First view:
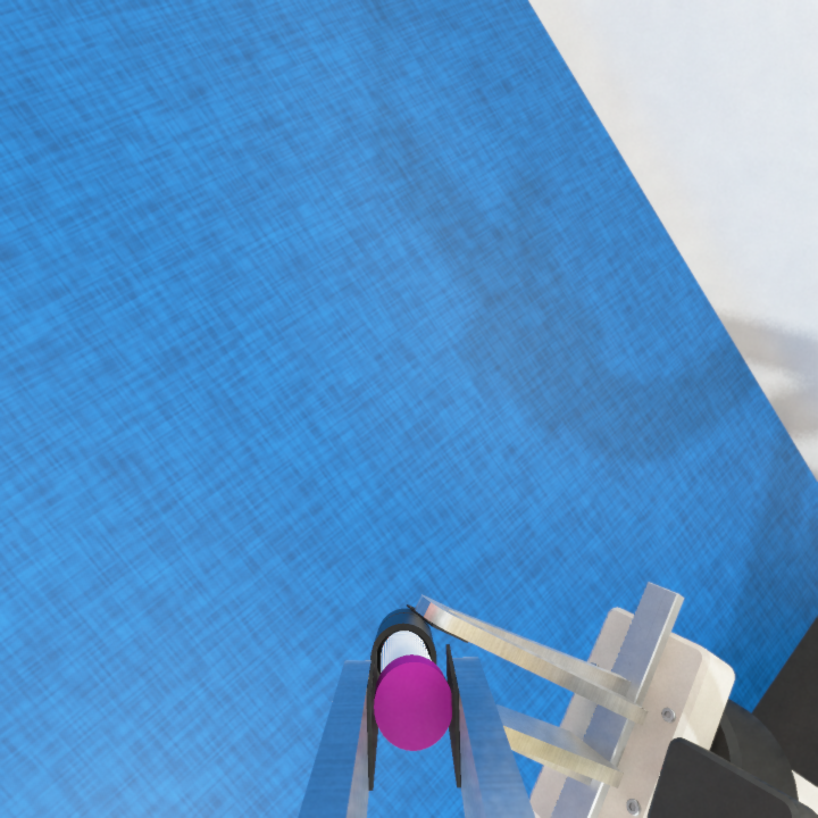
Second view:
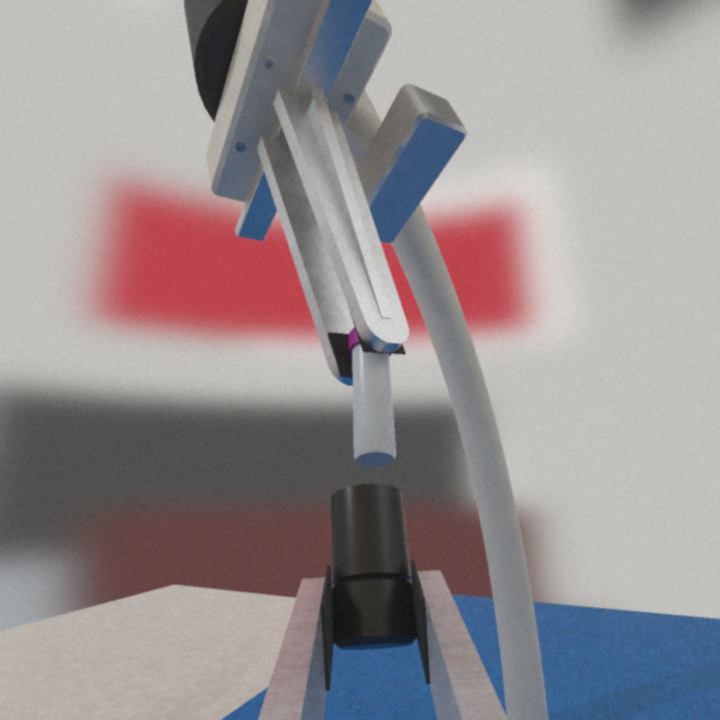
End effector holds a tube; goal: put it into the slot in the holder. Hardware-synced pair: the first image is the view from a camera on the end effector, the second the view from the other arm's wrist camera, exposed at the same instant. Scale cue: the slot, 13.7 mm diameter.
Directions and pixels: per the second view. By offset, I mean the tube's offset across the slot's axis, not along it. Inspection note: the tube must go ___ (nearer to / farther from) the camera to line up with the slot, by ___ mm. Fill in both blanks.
Nearer to, 1.4 mm

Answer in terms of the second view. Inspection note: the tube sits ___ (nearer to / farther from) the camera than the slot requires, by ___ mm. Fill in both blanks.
Farther from, 1.4 mm

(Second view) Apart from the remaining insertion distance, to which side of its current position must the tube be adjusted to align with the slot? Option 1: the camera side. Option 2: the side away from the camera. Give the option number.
1

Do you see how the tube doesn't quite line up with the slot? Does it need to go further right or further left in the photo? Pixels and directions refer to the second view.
It needs to go further left.

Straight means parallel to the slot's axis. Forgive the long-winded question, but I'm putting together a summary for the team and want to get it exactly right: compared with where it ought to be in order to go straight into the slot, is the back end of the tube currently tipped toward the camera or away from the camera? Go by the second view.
Toward

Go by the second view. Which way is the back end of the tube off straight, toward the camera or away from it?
Toward the camera, by 2°.

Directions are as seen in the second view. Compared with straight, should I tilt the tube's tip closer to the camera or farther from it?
Closer to the camera.

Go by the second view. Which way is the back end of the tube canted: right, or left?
It's canted right.
